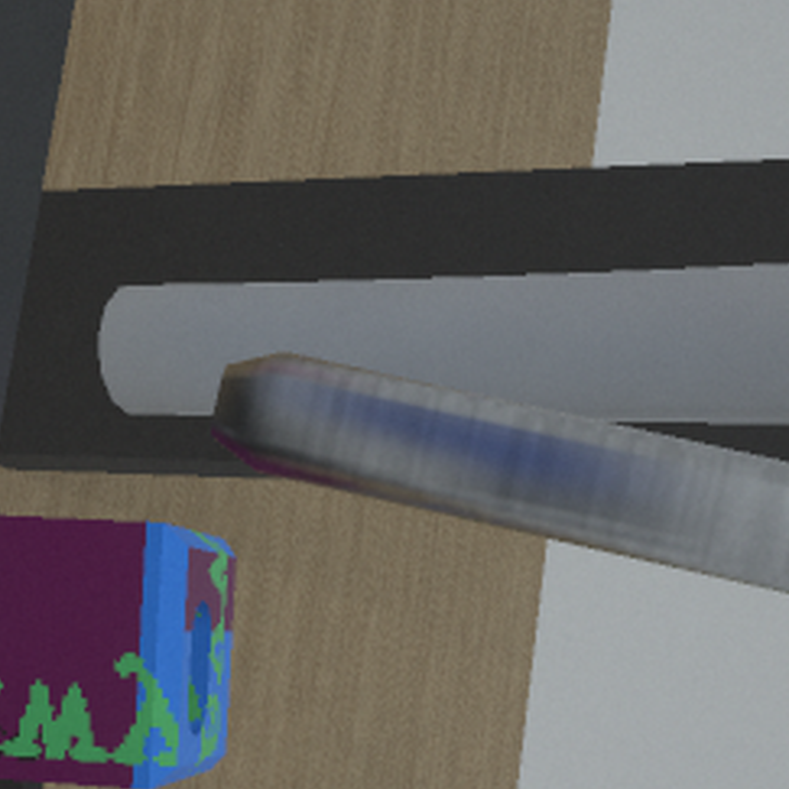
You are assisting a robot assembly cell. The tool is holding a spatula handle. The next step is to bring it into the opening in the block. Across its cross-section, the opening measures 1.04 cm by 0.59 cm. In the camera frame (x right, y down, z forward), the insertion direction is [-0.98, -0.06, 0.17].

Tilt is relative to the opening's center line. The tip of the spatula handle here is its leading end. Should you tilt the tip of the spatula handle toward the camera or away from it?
away
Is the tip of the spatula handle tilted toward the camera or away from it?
toward
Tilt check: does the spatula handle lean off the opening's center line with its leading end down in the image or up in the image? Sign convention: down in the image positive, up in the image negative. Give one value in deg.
-10
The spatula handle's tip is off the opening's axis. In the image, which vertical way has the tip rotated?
Up
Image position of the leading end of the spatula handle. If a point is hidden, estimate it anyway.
[220, 400]
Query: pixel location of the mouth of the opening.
[199, 668]
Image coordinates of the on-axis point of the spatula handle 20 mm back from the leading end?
[477, 458]
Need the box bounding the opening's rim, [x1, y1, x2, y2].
[188, 601, 211, 735]
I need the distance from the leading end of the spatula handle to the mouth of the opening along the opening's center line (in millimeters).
1
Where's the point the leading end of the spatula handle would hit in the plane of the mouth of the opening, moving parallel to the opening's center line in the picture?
[211, 400]
